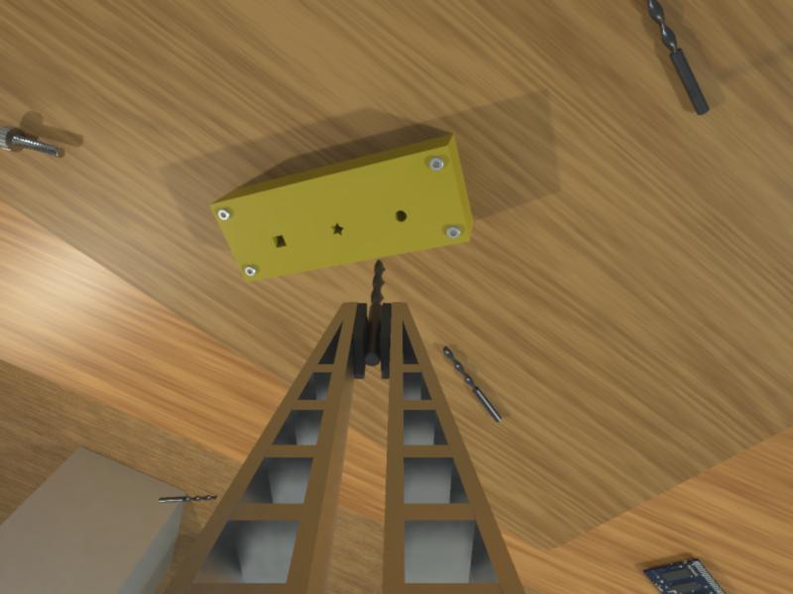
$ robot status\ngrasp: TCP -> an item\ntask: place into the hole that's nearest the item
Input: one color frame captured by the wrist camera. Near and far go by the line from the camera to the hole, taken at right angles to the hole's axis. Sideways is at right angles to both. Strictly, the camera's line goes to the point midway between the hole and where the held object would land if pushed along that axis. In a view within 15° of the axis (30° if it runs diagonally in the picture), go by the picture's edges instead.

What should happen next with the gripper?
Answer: Swing the item's rear end 9.0° left and 7.7° away from the camera, pivoting on its leading end. Move the item 2 mm left and 1 mm towards the camera. Then slide it straight in.
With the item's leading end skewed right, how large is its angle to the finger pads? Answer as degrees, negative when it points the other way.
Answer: 0.0
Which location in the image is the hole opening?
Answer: (400, 216)
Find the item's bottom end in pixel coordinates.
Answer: (380, 264)
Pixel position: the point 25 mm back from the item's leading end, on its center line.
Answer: (377, 299)
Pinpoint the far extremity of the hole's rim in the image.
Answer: (398, 221)
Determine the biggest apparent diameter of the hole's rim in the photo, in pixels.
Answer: 12
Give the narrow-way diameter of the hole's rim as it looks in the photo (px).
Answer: 11
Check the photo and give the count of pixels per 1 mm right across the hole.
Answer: 2.4
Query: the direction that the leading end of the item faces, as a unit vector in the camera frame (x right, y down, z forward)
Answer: [0.00, -0.46, 0.89]
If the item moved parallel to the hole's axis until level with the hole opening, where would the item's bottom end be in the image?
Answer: (404, 220)
